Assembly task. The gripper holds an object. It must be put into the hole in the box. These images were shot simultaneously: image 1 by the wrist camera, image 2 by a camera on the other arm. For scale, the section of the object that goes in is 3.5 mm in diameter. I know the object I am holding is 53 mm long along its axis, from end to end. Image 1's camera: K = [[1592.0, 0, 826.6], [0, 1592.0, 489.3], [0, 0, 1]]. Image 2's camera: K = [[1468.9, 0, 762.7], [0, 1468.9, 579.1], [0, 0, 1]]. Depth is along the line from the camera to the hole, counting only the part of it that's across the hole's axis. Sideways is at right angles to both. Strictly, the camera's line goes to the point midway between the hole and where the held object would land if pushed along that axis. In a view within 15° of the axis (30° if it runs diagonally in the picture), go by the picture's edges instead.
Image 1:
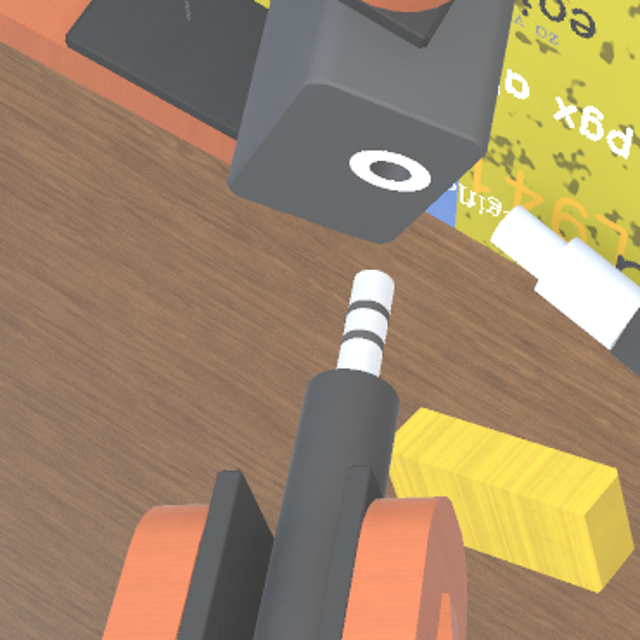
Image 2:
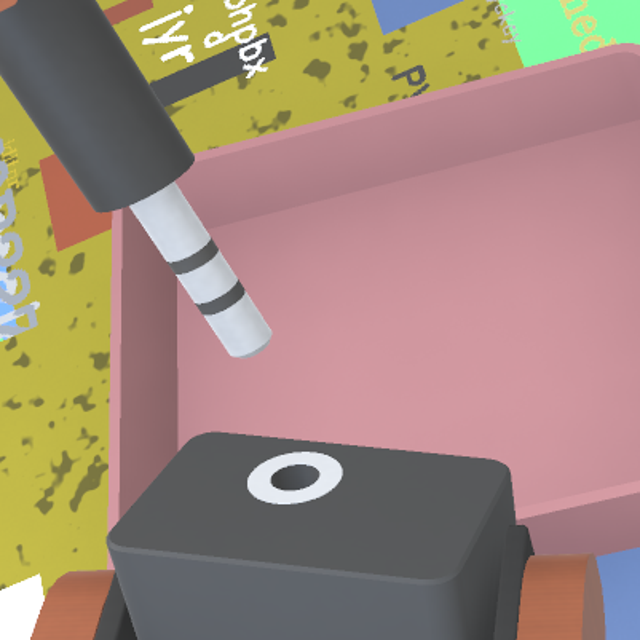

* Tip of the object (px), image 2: x=254, y=348
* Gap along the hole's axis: 11 mm
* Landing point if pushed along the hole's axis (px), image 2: x=283, y=474
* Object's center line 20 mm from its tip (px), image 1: x=342, y=454
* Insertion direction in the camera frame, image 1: [0.10, -0.95, 0.31]
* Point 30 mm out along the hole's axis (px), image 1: x=327, y=478
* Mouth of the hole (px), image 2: x=295, y=477
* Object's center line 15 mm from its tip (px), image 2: x=135, y=169
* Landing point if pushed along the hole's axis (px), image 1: x=397, y=167
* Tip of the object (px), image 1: x=375, y=279
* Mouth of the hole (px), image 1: x=390, y=171
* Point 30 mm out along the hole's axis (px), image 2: x=212, y=104
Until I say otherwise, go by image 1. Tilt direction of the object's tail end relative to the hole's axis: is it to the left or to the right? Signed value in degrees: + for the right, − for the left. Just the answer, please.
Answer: 0.7
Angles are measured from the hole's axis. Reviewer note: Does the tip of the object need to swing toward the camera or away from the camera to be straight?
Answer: The tip needs to swing 20.5° toward the camera.
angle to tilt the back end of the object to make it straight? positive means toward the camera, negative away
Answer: -20.5°
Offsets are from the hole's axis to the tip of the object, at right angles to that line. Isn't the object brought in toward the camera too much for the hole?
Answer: Yes
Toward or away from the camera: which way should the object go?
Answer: Away from the camera
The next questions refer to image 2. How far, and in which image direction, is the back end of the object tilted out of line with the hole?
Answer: 19.6° to the left
